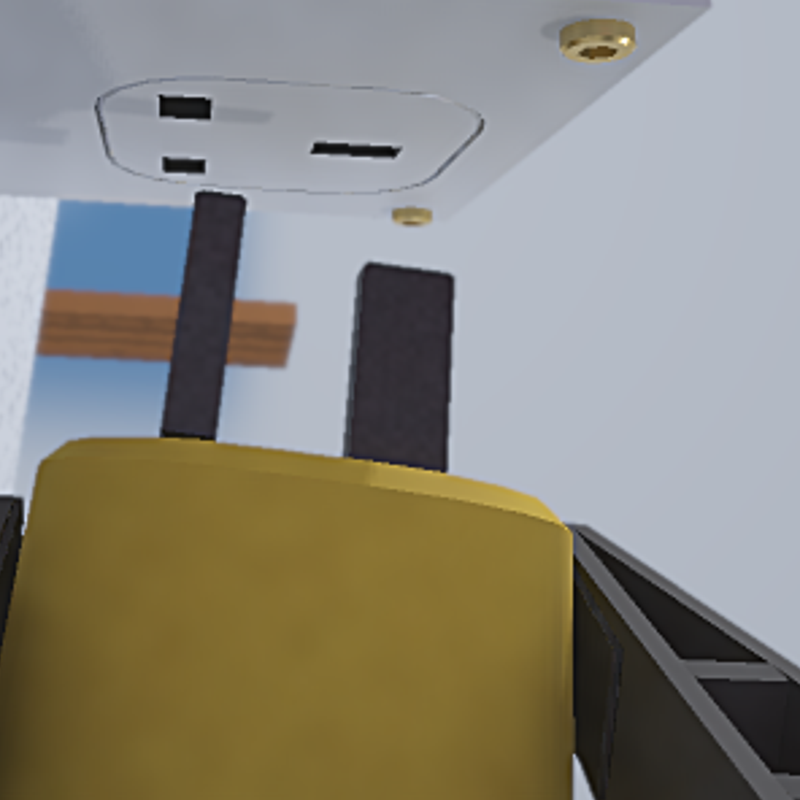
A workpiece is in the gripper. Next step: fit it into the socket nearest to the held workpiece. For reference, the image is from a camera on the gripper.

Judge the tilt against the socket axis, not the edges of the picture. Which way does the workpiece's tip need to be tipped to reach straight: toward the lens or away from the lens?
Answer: Toward the lens, by 7.8°.

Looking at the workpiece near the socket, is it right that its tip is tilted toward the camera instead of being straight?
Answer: No

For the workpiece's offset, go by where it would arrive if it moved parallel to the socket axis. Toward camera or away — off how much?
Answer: 9 mm toward the camera.

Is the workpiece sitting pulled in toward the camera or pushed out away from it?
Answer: Pulled in toward the camera, 9 mm.

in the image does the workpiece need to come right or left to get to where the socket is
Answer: left

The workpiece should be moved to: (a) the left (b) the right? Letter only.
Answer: a

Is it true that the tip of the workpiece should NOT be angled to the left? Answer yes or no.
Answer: no
